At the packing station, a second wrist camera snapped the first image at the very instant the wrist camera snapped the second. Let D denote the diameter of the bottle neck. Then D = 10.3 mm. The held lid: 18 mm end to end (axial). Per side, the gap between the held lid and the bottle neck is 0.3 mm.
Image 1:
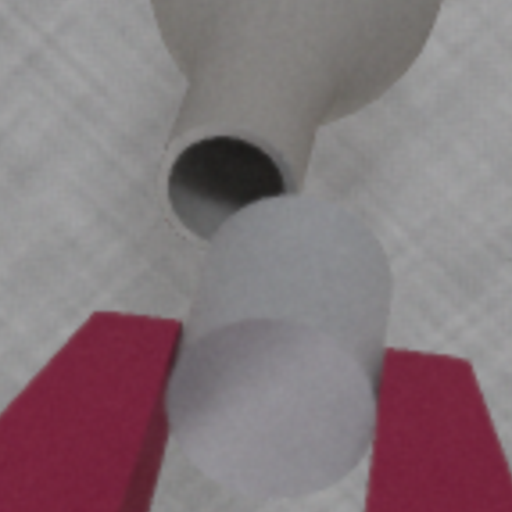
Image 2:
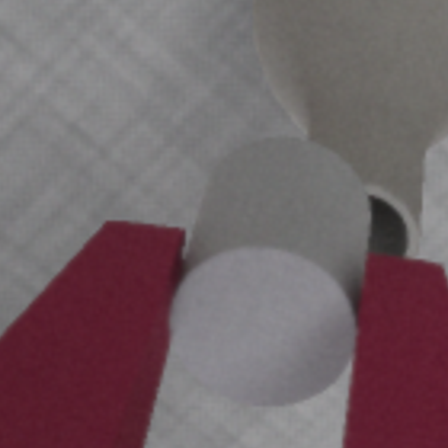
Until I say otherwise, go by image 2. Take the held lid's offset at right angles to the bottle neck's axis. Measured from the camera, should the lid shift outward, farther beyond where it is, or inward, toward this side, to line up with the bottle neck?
Outward
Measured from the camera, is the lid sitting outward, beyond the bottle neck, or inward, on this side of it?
Inward
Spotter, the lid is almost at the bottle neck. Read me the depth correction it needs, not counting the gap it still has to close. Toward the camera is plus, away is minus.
-4 mm
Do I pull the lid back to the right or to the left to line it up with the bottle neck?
right
